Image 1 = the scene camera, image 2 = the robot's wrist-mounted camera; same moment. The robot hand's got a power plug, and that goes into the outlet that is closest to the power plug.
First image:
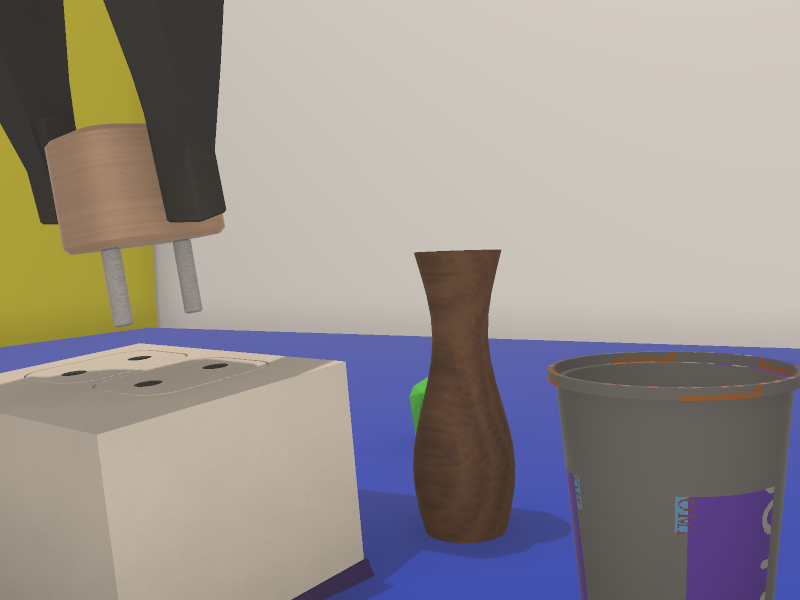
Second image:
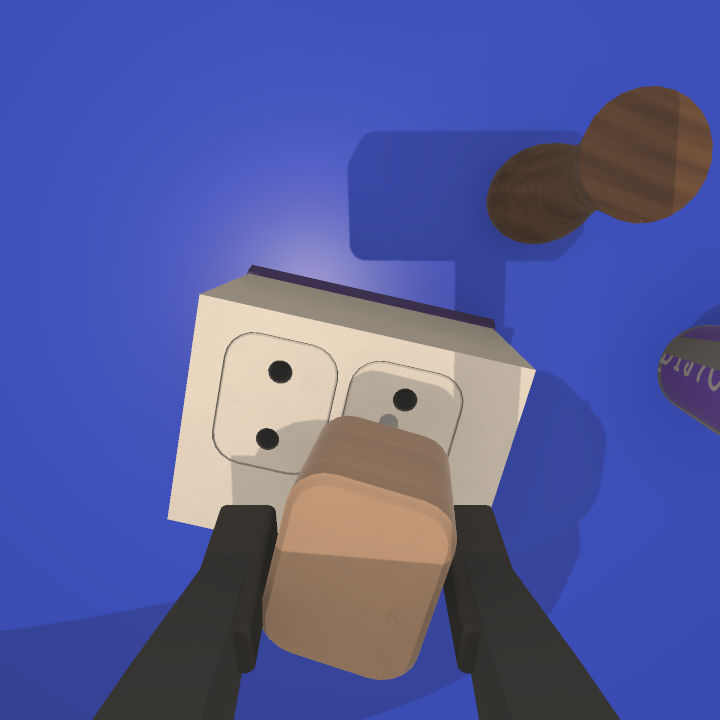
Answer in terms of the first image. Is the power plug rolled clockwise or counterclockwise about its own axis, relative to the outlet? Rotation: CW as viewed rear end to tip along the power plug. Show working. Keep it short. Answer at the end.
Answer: Across its tip, its midline runs from [115, 327] to [201, 311]
Matched to the outlet, that would run from [116, 327] to [200, 311]
So it's rolled about 2° clockwise
So: Clockwise

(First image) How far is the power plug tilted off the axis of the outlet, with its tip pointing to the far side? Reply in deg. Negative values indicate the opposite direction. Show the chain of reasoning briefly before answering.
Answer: If it were straight, the power plug would be seen about 83° from end-on
It's seen about 87° from end-on
Its rear end leans 87 - 83 = 4° to the far side, so its tip points to the near side
So: -4

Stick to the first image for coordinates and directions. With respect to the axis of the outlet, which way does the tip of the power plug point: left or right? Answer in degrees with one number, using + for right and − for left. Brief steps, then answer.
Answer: Tip at [160, 319]
30 mm back along its center line: [138, 192]
If it were straight, that would be at [145, 191]
The difference has a component of 7.2 px left
At about 4.47 px/mm, that's 7.2 / 4.47 = 1.6 mm
Its rear end leans asin(1.6 / 30) = 3° that way, so its tip points right
So: +3

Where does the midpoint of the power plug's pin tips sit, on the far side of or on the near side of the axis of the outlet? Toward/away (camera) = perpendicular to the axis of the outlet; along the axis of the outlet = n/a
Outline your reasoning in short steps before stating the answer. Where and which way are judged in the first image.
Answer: The first image: tip at [160, 319], outlet at [182, 374]
The second image: tip at [378, 458], outlet at [396, 433]
Let g be the gap along the axis, d the offset away from the first image's camera, and s the offset to the right in the first image
s ≈ -3.7 mm
In the first image it looks 13.7 mm out along the axis: 0.98 g + 0.18 d = 13.7
In the second image it looks 5.4 mm out along the axis: 0.41 g - 0.72 d - 0.57 s = 5.4
Solving: g = 13.4 mm, d = 3.1 mm
So: Far side

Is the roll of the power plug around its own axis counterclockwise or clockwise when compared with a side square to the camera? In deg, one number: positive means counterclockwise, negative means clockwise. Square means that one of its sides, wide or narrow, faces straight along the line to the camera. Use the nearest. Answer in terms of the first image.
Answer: +32

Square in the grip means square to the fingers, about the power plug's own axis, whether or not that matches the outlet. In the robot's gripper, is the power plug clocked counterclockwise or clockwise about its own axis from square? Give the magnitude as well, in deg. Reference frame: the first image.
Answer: Clockwise, 14°
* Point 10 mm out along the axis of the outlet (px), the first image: [178, 332]
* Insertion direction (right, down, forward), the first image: [0.08, 0.99, 0.12]
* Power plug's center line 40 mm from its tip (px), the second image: [355, 570]
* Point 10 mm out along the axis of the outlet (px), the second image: [397, 450]
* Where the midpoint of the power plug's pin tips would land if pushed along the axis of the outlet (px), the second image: [378, 434]
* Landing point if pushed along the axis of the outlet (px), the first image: [166, 374]
